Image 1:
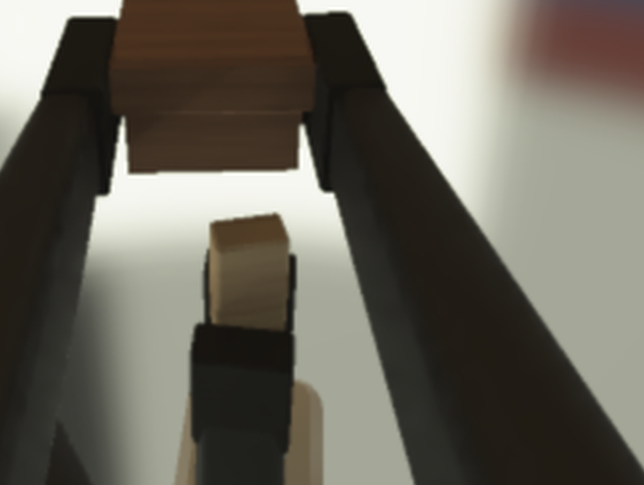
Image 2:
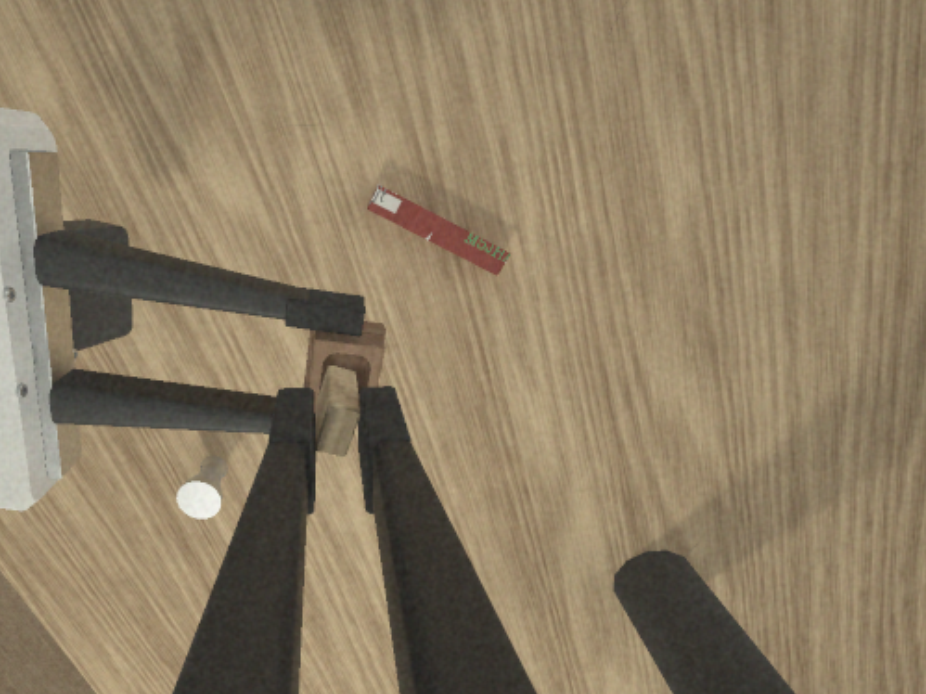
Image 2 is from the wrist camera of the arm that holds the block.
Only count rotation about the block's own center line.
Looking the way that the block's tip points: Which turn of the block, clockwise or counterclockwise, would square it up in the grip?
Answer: Counterclockwise

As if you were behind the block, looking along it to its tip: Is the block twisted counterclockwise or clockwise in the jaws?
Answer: Clockwise
